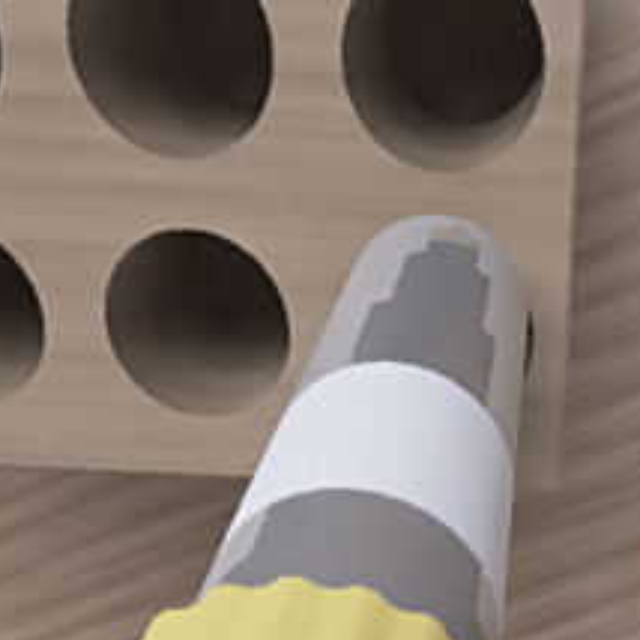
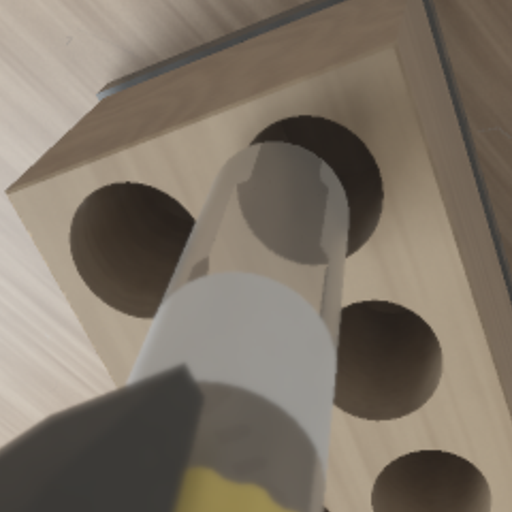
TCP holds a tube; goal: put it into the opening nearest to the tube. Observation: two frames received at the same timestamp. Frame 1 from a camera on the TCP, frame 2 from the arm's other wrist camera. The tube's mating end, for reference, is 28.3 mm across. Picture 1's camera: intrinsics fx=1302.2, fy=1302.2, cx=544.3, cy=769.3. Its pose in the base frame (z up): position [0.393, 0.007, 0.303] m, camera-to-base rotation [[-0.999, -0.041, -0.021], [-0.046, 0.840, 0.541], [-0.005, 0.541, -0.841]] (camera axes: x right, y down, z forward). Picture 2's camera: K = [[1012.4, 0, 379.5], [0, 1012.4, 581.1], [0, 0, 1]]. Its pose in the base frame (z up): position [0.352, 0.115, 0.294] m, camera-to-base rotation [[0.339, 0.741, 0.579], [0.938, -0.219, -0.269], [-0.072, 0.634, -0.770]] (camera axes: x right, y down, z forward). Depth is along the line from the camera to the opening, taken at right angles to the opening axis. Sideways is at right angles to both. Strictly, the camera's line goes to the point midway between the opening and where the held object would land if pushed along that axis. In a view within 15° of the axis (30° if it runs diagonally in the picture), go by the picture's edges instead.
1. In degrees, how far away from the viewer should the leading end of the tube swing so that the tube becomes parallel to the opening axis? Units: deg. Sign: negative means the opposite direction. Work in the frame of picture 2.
-2
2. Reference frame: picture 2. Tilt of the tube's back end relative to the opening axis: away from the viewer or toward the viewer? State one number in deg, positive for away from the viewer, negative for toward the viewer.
-2
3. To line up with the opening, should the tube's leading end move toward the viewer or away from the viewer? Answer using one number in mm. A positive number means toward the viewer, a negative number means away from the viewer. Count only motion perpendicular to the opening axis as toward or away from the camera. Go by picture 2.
4
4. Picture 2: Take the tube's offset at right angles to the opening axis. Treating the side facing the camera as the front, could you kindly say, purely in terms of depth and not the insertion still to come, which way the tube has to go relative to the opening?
Toward the front
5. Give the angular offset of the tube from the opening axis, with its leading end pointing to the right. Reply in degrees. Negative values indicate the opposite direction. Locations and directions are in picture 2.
-3
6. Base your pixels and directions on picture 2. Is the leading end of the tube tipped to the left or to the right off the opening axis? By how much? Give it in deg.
Left, 3°
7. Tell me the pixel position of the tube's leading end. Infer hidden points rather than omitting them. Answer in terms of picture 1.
[438, 308]
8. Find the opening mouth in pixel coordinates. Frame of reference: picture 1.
[442, 338]
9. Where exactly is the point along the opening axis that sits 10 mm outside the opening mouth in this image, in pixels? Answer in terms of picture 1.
[437, 354]
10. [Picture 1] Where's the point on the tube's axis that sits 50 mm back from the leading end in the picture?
[406, 430]
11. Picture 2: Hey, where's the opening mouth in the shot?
[310, 193]
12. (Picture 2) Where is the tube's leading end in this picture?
[279, 213]
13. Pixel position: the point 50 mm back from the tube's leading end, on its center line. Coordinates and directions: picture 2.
[253, 318]
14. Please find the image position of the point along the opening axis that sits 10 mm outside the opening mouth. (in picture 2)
[303, 211]
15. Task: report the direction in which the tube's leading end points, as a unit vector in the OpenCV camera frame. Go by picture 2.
[0.01, -0.63, 0.78]
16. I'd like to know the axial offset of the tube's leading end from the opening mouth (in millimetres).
6 mm
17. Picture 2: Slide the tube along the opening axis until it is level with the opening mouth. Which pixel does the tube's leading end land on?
[283, 204]
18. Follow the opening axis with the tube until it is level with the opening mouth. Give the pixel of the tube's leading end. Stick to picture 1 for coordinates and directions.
[441, 299]
